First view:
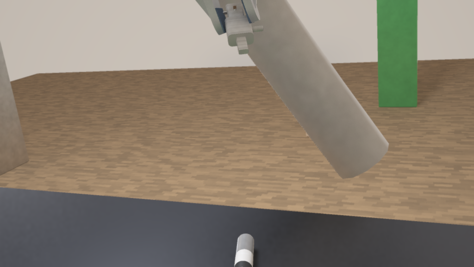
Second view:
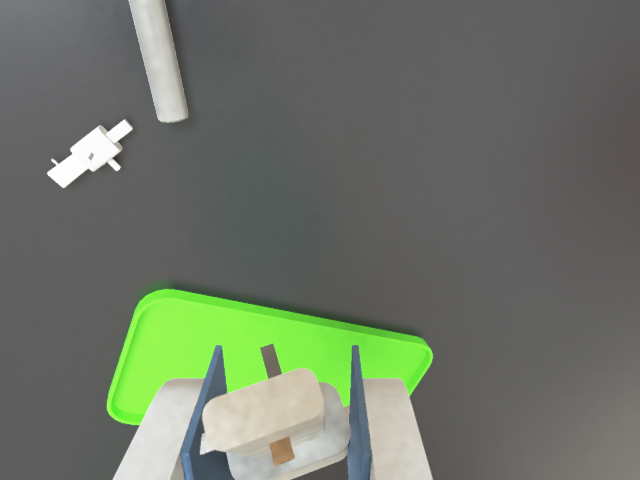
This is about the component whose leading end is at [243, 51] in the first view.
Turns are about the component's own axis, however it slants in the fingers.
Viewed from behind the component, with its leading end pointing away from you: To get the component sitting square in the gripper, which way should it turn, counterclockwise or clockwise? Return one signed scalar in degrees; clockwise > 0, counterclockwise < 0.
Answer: 19
